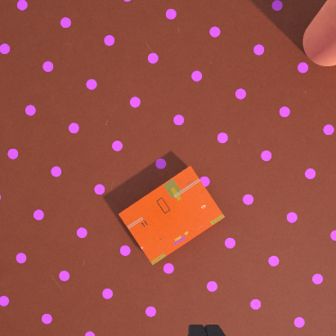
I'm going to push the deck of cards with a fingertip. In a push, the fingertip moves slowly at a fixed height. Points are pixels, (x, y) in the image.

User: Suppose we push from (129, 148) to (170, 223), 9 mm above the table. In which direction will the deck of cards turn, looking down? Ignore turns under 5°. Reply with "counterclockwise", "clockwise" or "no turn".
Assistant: counterclockwise
